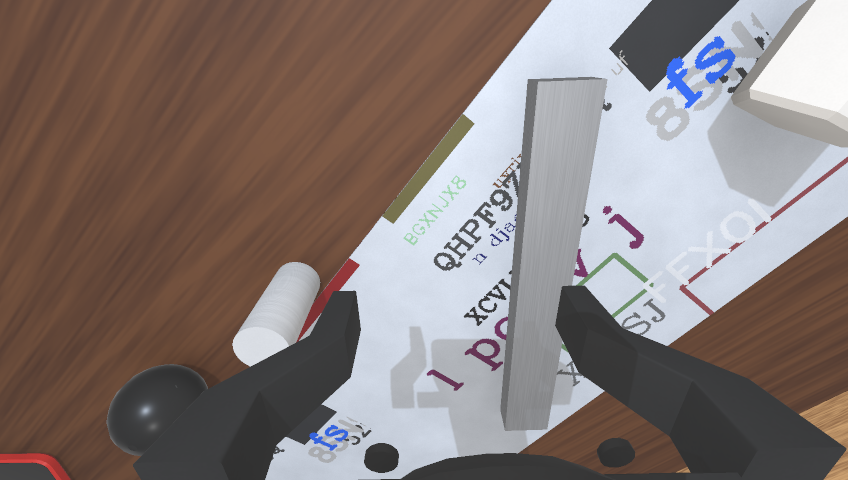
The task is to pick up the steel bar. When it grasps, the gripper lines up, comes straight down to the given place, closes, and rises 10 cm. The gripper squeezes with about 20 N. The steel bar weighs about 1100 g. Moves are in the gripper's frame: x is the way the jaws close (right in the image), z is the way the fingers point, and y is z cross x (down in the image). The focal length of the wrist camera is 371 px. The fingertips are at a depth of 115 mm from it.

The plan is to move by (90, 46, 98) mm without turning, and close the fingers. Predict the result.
A finger hits the steel bar on the way in.
